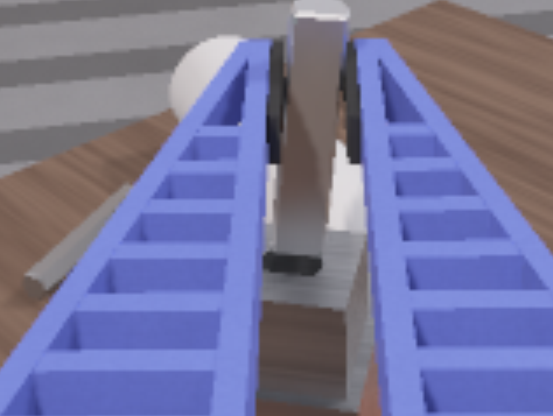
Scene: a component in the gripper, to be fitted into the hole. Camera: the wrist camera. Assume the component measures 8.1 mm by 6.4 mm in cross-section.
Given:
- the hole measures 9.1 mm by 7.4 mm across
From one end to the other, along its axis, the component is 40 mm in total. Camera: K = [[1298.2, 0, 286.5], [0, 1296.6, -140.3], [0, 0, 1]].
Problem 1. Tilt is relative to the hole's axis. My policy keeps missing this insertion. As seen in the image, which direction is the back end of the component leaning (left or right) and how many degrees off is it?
Right, 5 degrees
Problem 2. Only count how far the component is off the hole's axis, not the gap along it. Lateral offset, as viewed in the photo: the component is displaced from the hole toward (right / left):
Right
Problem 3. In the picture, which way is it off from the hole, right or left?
right
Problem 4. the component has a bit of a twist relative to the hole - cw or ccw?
ccw
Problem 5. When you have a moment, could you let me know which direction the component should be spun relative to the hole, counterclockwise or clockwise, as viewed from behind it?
Clockwise
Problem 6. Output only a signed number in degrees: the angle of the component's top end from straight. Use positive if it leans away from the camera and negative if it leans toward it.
-6
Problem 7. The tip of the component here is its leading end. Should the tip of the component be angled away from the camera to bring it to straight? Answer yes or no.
no
